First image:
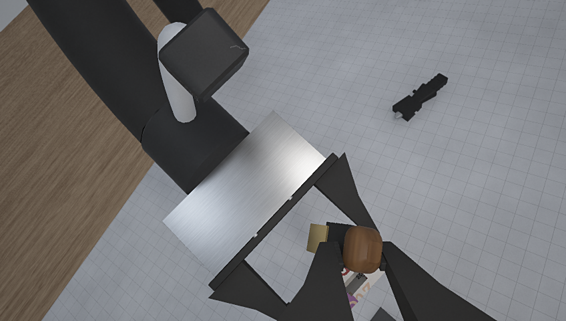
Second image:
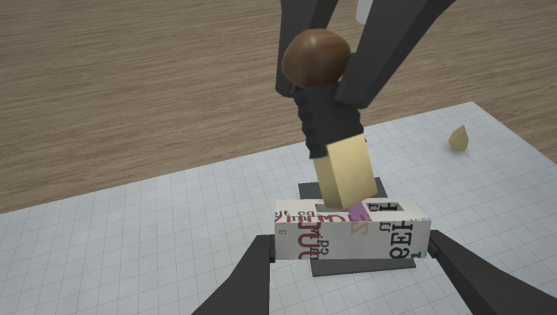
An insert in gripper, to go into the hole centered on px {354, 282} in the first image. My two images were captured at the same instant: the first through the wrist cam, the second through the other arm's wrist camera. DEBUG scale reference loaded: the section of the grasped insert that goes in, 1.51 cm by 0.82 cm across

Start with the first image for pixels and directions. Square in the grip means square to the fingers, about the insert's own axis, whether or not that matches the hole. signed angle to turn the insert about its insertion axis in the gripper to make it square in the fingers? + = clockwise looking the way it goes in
-11°

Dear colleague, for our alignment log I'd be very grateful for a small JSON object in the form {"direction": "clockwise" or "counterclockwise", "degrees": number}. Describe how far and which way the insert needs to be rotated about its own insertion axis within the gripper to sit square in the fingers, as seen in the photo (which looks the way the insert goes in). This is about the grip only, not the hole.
{"direction": "counterclockwise", "degrees": 11}

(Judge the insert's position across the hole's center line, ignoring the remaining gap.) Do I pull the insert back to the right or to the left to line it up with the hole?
right

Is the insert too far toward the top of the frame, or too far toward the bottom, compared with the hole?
Too far toward the top

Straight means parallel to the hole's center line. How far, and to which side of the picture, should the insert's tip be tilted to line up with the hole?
18° to the right

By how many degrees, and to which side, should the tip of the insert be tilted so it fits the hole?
18° to the right

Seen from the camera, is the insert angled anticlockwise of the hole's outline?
Yes
